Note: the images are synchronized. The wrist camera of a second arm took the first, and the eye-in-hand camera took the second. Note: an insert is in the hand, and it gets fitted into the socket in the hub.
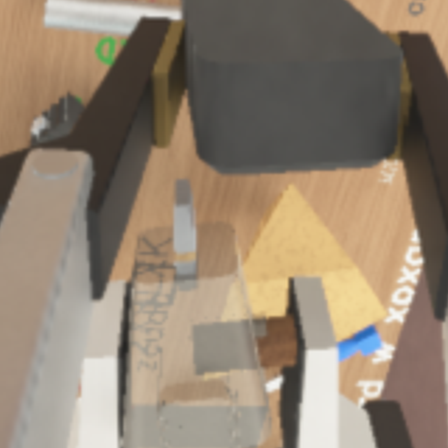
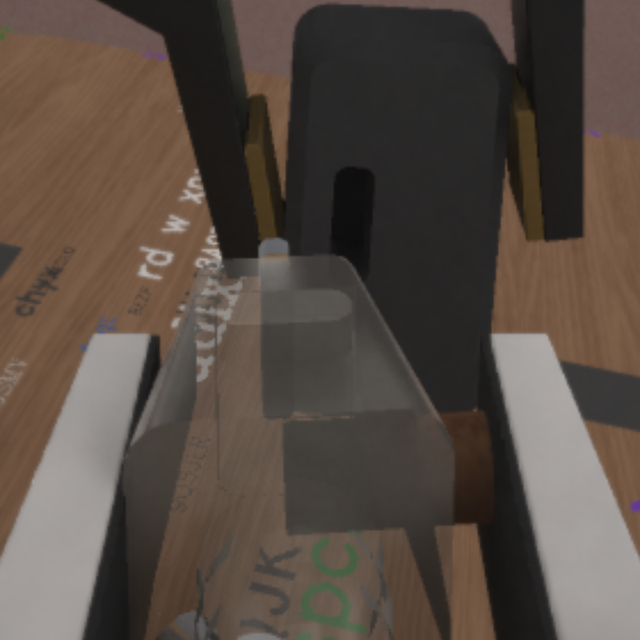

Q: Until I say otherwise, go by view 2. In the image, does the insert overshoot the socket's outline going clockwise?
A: No.
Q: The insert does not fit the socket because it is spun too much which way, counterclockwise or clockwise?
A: counterclockwise
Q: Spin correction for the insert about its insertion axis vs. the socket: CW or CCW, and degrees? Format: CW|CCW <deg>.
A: CW 3
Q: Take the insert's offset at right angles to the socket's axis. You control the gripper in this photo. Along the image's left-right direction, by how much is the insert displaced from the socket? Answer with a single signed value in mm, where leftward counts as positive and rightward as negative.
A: +9 mm
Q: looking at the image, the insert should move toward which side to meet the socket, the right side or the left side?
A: the right side
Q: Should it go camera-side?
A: No.
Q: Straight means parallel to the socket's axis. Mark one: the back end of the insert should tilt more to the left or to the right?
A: left
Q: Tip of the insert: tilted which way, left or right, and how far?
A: 3° to the left
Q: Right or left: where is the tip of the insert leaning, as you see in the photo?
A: left
